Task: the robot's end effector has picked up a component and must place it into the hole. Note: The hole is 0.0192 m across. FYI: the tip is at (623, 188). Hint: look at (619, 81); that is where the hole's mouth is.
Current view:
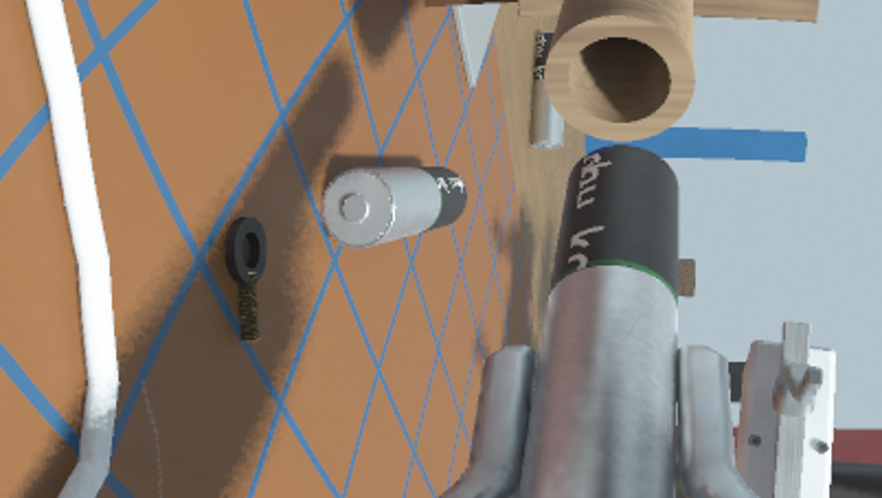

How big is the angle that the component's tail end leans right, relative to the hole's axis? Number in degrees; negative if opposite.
0.0
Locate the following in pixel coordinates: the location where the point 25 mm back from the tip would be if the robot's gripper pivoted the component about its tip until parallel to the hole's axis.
(613, 300)
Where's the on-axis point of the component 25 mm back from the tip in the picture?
(613, 297)
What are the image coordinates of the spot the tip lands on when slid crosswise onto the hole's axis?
(608, 169)
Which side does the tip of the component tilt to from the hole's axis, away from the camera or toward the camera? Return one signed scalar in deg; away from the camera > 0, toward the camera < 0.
+1.5
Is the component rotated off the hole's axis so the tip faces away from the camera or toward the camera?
Away
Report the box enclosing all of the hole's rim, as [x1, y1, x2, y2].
[568, 37, 670, 122]
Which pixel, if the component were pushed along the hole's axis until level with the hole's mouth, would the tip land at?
(631, 99)
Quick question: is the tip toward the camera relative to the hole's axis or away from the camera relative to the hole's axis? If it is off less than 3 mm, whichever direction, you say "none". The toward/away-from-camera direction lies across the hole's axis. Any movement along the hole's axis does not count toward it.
Away
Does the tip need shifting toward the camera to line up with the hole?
Yes
